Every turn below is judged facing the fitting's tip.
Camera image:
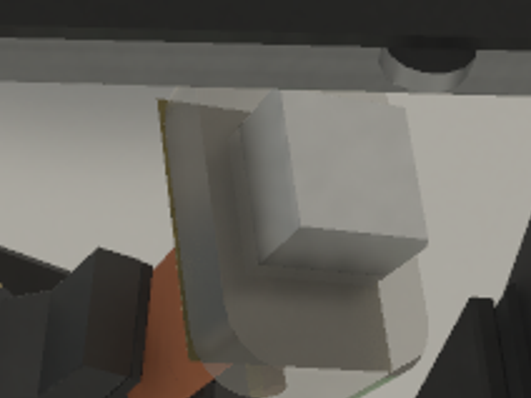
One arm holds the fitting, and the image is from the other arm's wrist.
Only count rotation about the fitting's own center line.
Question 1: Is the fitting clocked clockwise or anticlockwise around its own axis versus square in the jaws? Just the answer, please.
Anticlockwise
